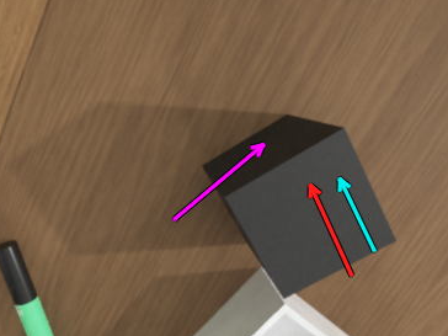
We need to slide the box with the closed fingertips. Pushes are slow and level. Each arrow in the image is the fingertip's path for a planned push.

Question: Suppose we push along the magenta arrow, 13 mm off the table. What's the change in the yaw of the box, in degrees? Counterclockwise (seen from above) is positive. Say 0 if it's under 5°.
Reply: -54
